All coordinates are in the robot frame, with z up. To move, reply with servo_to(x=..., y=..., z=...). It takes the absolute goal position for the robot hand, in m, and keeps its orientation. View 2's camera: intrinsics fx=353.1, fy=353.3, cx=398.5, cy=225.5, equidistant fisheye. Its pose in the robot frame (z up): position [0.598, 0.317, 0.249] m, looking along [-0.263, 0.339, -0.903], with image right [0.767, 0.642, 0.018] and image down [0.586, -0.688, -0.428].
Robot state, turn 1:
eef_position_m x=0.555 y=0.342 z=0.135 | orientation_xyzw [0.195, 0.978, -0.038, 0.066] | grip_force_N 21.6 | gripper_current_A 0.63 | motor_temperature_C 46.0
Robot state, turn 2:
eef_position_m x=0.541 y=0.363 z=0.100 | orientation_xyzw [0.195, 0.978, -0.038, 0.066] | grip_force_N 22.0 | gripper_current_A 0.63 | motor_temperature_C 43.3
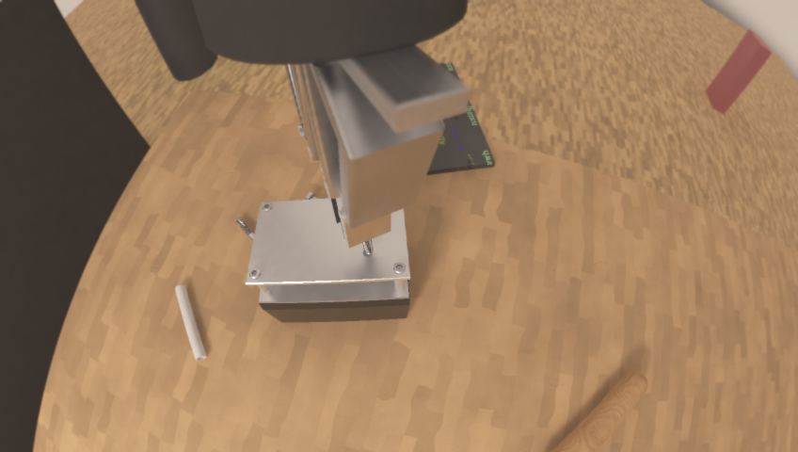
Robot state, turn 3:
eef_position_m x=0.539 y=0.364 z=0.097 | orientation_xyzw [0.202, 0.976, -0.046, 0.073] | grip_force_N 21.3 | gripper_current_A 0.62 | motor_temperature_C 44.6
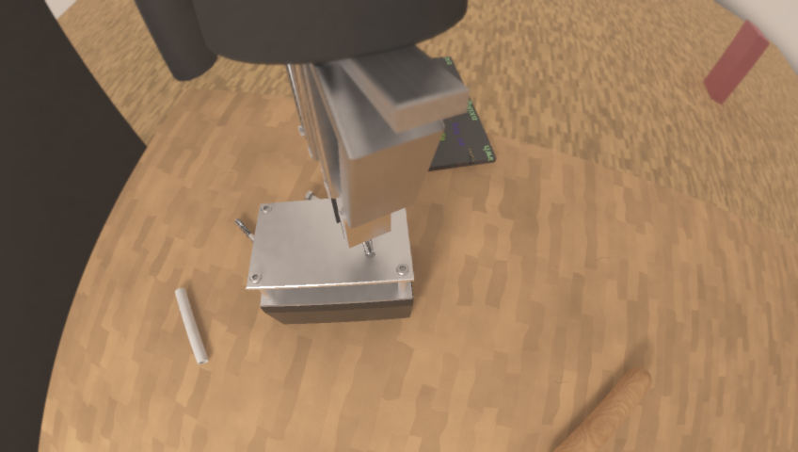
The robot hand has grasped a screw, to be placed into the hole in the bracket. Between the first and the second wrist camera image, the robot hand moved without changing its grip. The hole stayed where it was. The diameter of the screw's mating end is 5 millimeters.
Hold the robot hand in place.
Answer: servo_to(x=0.539, y=0.364, z=0.097)
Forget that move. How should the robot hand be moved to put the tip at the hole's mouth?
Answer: servo_to(x=0.540, y=0.363, z=0.096)
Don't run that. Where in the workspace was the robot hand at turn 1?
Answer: x=0.555 y=0.342 z=0.135
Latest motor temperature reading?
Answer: 44.6 C
